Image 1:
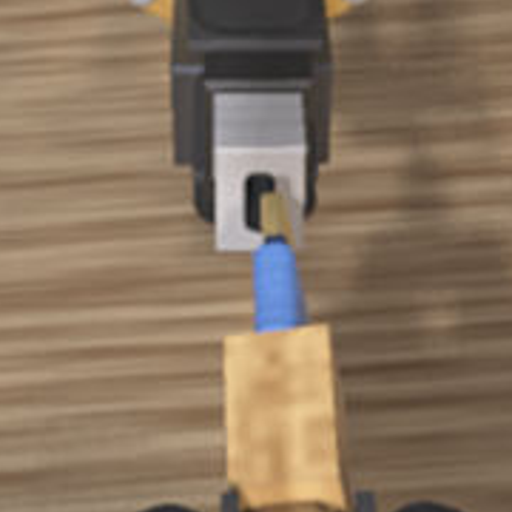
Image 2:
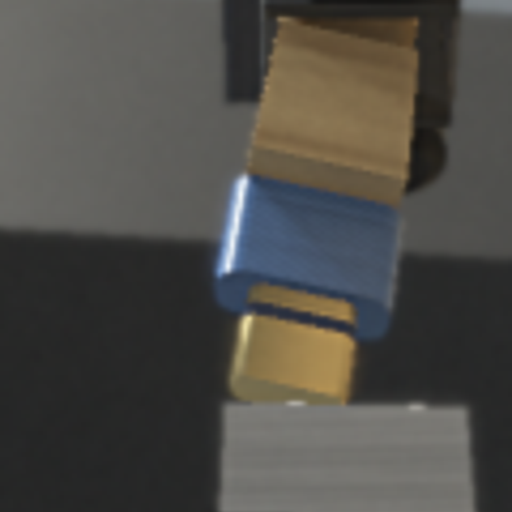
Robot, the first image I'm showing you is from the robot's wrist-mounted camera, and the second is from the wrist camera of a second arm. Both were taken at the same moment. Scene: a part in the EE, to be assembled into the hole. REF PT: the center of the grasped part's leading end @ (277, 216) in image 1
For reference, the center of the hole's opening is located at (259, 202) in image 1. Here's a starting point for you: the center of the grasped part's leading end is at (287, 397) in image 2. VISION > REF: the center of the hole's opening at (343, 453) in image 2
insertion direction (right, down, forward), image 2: [-0.02, 0.57, -0.82]
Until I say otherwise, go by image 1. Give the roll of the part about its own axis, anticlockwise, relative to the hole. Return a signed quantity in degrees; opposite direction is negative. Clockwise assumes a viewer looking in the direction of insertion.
10
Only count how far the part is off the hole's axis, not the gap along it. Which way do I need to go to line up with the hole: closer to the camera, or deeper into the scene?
Deeper into the scene.
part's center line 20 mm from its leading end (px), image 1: (285, 361)
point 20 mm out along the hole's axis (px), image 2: (341, 256)
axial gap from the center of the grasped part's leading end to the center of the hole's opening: 7 mm
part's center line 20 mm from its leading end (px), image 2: (316, 216)
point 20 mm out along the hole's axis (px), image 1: (264, 326)
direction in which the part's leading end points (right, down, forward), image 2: [-0.13, 0.56, -0.82]
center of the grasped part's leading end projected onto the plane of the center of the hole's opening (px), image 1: (275, 177)
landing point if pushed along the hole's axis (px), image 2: (286, 470)
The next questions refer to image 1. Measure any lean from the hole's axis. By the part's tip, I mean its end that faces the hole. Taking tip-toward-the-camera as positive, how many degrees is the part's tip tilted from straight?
6 degrees
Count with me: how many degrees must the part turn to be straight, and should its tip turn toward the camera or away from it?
6 degrees, away from the camera.
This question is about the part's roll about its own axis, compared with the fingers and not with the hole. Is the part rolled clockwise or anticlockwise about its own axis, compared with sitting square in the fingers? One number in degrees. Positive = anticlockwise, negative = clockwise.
10
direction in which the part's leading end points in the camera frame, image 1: [-0.01, -0.67, 0.74]
